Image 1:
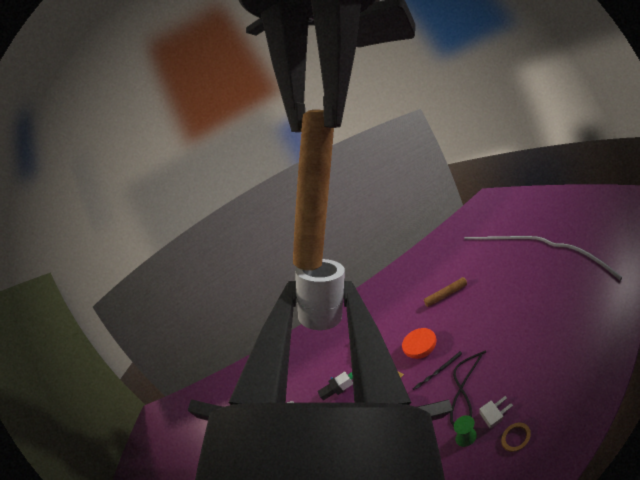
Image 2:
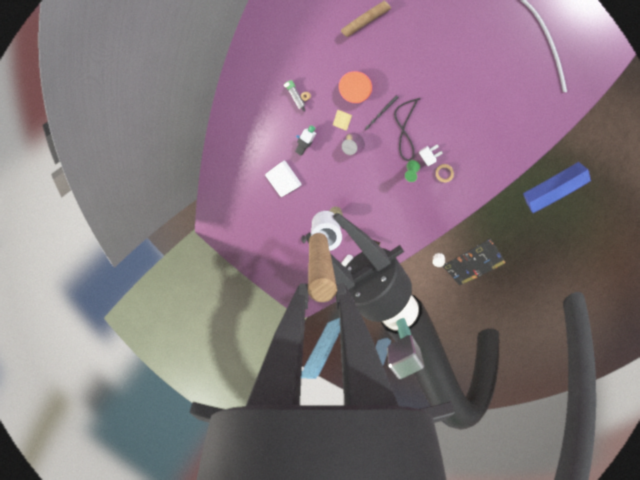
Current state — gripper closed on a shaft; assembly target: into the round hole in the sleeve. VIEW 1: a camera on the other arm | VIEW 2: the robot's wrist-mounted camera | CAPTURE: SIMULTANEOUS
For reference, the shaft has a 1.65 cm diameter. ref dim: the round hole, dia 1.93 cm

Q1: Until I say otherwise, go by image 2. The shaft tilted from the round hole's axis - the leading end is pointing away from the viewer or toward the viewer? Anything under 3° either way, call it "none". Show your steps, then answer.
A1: If it were straight, the shaft would be seen about 27° from end-on
It's seen about 21° from end-on
Its rear end leans 27 - 21 = 6° toward the viewer, so its leading end points away from the viewer
Answer: Away

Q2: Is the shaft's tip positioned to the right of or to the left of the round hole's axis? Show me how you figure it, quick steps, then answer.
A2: Leading end at [318, 240], round hole at [326, 237]
Gap along the axis ≈ 0.8 mm
Pushed straight in, it lands at [318, 240]
Its miss has a component of 8.0 px to the left
Scale that way ≈ 1.11 px/mm
Offset = 8.0 / 1.11 = 7.2 mm
Answer: Left

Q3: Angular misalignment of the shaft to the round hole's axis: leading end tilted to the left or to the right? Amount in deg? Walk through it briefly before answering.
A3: Leading end at [318, 240]
50 mm back along its center line: [320, 265]
If it were straight, that would be at [318, 272]
The difference has a component of 2.3 px to the right
At about 1.42 px/mm, that's 2.3 / 1.42 = 1.6 mm
Its rear end leans asin(1.6 / 50) = 2° that way, so its leading end points to the left
Answer: 2° left
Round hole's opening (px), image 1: [319, 269]
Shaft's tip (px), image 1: [307, 265]
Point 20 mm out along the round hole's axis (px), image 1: [319, 235]
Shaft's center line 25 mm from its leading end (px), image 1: [310, 222]
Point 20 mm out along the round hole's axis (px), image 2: [327, 248]
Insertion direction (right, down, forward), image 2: [-0.01, -0.45, 0.89]
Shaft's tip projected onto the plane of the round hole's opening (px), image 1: [307, 267]
